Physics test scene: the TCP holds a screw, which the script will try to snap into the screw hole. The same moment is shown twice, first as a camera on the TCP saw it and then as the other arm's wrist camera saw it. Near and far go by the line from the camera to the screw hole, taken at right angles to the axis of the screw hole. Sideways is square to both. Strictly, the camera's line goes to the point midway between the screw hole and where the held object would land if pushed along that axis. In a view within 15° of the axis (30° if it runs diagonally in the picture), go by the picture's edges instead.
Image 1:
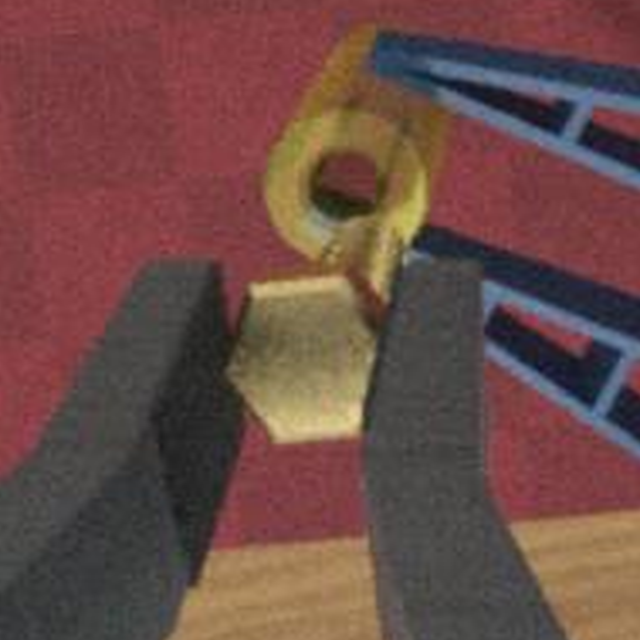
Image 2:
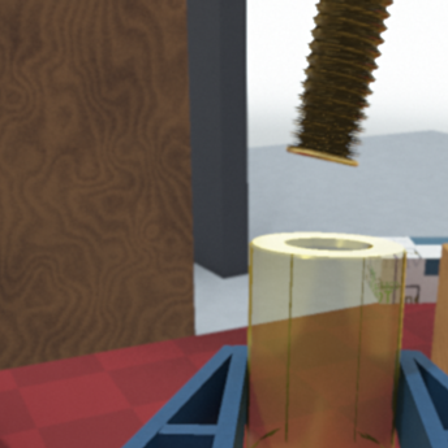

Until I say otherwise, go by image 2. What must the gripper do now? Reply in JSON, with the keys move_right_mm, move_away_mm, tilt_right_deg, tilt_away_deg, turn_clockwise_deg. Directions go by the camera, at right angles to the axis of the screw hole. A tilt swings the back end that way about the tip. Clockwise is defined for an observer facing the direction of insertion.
{"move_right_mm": 1.4, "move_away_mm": 5.7, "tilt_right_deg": -10, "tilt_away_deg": -4, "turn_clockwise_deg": 0}
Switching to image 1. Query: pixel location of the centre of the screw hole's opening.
(345, 191)
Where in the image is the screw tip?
(368, 253)
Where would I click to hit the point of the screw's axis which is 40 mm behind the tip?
(320, 338)
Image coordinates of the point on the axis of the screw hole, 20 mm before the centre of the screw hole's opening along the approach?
(320, 249)
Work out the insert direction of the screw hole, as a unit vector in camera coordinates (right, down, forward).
[-0.03, -0.43, 0.90]
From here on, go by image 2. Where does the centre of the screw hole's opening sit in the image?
(328, 243)
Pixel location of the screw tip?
(321, 159)
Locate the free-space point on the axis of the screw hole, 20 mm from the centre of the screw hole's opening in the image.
(334, 95)
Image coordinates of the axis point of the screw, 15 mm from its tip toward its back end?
(346, 41)
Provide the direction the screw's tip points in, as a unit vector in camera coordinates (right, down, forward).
[-0.21, 0.96, 0.16]
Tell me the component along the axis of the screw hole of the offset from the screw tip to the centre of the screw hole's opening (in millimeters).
11.8 mm
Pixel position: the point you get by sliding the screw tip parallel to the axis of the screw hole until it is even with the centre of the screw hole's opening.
(318, 249)
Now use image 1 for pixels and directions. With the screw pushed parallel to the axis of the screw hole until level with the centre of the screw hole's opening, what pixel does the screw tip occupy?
(380, 219)
